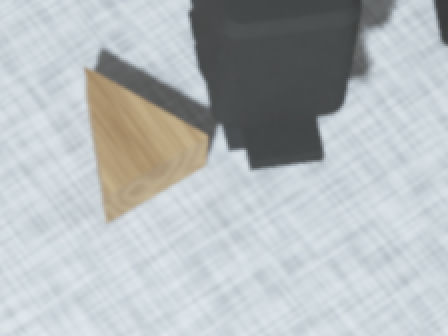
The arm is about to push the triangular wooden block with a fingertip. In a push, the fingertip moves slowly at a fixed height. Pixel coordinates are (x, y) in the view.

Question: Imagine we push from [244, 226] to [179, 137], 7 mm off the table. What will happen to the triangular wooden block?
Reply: It slides, and turns counterclockwise by about 40° (seen from above).

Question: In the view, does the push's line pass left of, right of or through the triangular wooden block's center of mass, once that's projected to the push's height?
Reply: Right of it

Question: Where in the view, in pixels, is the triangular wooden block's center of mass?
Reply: [132, 147]

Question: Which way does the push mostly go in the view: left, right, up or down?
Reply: up
